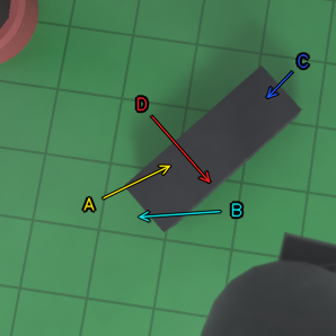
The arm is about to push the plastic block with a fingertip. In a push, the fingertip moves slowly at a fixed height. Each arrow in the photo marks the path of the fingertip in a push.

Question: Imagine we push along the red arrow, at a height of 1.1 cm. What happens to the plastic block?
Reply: It slides, and turns counterclockwise by about 35° (seen from above).
